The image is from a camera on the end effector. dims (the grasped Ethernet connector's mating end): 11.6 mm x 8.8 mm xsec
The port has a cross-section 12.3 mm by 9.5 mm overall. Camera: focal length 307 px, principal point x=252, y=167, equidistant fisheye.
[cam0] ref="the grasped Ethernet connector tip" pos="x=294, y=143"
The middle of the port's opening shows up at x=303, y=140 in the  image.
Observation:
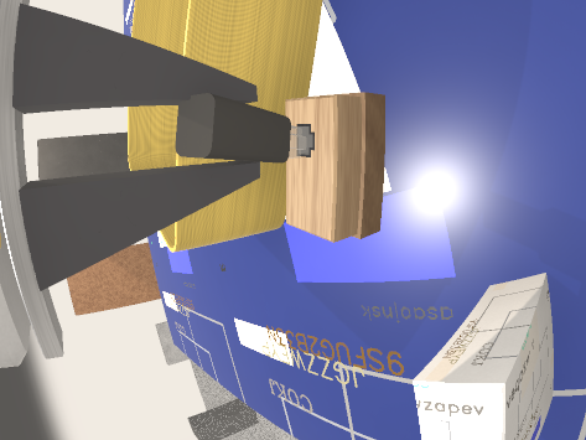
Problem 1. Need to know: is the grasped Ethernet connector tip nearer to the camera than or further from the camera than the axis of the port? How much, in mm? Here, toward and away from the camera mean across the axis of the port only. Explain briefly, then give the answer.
Tip at x=294, y=143, port at x=303, y=140
Gap along the axis ≈ 13.0 mm
Pushed straight in, it lands at x=317, y=141
Its miss has a component of 14.1 px nearer to the camera
Scale that way ≈ 1.58 px/mm
Offset = 14.1 / 1.58 = 8.9 mm
=> 8.9 mm nearer
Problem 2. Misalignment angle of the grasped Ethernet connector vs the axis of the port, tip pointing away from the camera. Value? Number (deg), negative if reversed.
22
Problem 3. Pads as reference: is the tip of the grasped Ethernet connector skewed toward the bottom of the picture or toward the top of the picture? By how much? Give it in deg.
8° down
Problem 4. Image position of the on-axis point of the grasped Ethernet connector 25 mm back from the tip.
x=257, y=136
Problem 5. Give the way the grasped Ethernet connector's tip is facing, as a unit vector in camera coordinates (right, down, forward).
[0.59, 0.02, 0.80]
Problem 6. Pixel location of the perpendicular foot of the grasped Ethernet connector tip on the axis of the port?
x=280, y=141
